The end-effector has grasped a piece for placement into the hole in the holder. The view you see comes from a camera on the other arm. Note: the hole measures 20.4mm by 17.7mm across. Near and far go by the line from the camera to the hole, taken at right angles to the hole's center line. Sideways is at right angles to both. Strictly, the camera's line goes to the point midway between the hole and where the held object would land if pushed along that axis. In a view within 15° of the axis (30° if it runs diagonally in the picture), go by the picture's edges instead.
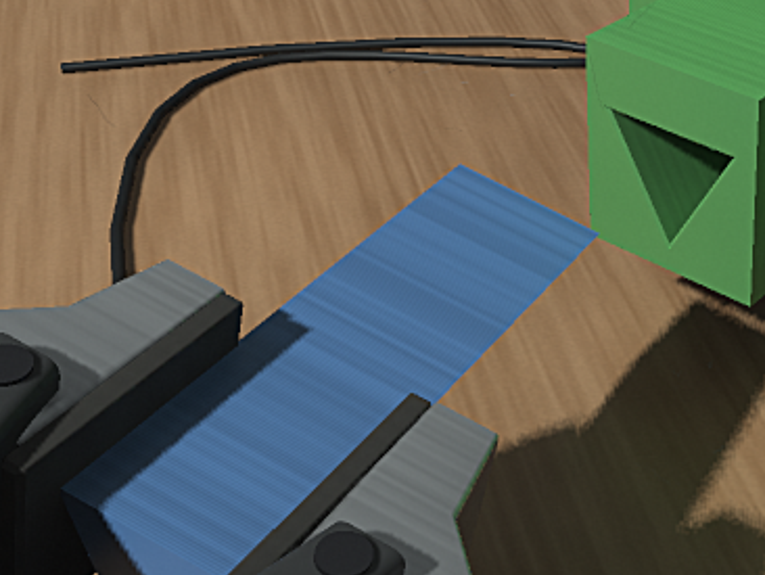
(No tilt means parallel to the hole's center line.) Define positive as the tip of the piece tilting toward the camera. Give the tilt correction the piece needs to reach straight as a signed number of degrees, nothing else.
11.2
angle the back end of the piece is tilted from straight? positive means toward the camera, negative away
+11.2°
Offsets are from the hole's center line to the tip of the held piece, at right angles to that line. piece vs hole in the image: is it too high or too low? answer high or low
high
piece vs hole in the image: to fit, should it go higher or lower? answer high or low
low
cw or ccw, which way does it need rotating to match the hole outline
ccw
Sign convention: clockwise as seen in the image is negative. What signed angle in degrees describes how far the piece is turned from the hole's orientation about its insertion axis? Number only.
-13.8
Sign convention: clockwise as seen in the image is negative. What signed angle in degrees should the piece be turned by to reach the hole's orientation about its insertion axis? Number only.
13.8
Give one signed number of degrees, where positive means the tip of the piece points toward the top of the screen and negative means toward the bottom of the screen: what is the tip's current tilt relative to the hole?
7.7
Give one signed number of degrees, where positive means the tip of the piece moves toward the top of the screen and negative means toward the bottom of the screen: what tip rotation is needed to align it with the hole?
-7.7
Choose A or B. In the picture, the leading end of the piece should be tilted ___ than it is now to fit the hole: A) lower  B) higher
A
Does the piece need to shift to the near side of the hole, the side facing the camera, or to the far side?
near
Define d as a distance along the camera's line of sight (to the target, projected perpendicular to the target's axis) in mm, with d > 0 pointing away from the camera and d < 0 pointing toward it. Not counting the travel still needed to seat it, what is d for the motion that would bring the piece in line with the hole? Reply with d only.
-3.5
